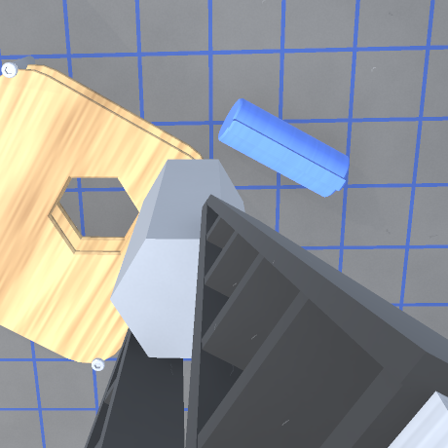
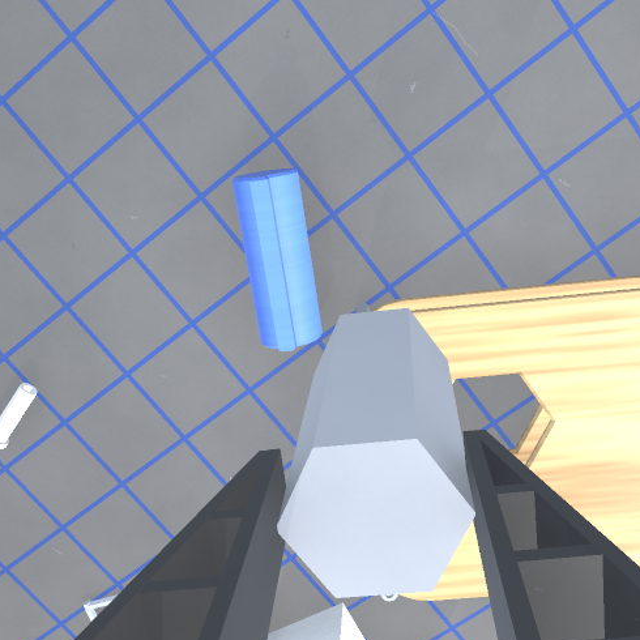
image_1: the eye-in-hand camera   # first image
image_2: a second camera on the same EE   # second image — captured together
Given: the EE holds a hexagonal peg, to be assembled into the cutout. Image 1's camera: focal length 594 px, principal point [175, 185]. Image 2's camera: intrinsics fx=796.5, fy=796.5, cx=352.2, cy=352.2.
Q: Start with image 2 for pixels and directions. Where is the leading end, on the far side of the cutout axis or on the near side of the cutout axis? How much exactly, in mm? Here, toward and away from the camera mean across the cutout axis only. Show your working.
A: Image 2: leading end at [380, 366], cutout at [490, 426]
Image 1: leading end at [193, 201], cutout at [95, 216]
Let g be the gap along the axis, d the offset away from image 2's camera, and s the offset to the right in image 2
s ≈ -30.0 mm
In image 2 it looks -26.5 mm out along the axis: 0.42 g + 0.9 d + 0.12 s = -26.5
In image 1 it looks 33.0 mm across the axis (right is positive): -1.0 d = 33.0
Solving: g = 16.2 mm, d = -33.0 mm
Answer: 33.0 mm to the near side
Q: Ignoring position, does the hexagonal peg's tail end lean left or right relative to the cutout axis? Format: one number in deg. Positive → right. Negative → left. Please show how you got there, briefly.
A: Leading end at [380, 366]
50 mm back along its center line: [377, 441]
If it were straight, that would be at [380, 435]
The difference has a component of 4.2 px left
At about 4.18 px/mm, that's 4.2 / 4.18 = 1.0 mm
Its tail end leans asin(1.0 / 50) = 1° that way, so its leading end points right
Answer: -1
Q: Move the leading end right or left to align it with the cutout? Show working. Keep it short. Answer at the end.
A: Leading end at [380, 366], cutout at [490, 426]
Gap along the axis ≈ 17.0 mm
Pushed straight in, it lands at [380, 349]
Its miss has a component of 93.4 px left
Scale that way ≈ 3.11 px/mm
Offset = 93.4 / 3.11 = 30.0 mm
Answer: Right
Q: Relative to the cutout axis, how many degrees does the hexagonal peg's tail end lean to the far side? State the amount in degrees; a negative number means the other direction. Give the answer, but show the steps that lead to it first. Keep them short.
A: If it were straight, the hexagonal peg would be seen about 19° from end-on
It's seen about 21° from end-on
Its tail end leans 21 - 19 = 2° to the far side, so its leading end points to the near side
Answer: +2
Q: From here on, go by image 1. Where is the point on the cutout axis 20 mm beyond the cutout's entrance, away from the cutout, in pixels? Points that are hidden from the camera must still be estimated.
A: [87, 234]
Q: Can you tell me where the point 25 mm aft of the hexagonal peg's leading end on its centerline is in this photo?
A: [191, 222]
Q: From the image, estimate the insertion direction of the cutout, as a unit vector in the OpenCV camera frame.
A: [0.03, -0.31, 0.95]
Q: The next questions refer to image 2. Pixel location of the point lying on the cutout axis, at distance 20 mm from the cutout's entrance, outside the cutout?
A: [498, 453]
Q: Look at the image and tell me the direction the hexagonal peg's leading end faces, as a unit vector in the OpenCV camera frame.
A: [0.05, -0.34, 0.94]
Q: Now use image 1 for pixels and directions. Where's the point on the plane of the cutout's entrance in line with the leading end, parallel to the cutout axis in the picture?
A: [193, 187]
